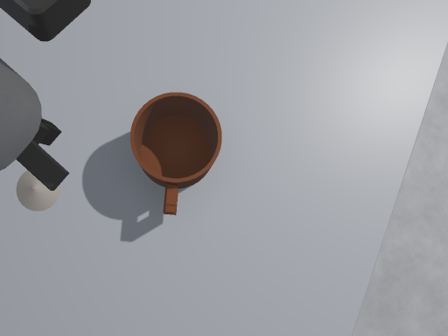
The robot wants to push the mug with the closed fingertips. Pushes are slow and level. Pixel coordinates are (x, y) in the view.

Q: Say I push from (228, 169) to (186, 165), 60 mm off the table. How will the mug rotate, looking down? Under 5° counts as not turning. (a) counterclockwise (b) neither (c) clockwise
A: c

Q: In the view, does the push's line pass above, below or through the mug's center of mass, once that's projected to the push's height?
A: Below it

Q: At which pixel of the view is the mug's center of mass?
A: (175, 151)

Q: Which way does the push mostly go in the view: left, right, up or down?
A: left
